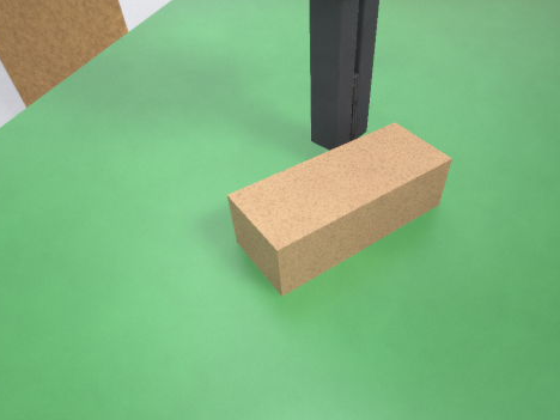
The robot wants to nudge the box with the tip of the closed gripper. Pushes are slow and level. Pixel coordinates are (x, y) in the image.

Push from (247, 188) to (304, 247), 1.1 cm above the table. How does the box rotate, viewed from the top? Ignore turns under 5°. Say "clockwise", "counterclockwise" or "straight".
counterclockwise
